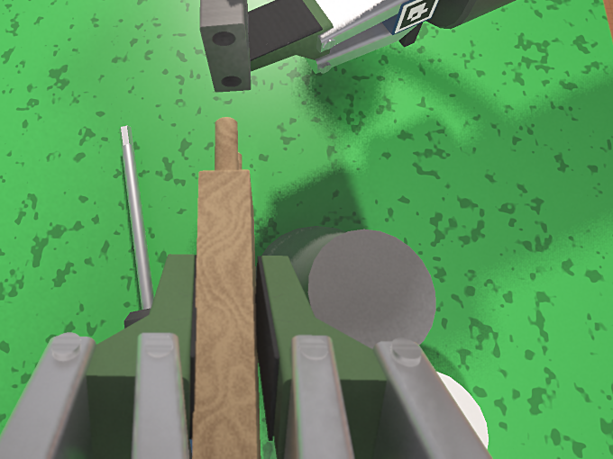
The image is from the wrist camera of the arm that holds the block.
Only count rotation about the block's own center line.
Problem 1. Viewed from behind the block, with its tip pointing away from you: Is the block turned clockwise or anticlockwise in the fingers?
anticlockwise
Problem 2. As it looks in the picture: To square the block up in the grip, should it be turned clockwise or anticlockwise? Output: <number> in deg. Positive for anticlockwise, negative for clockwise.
-7
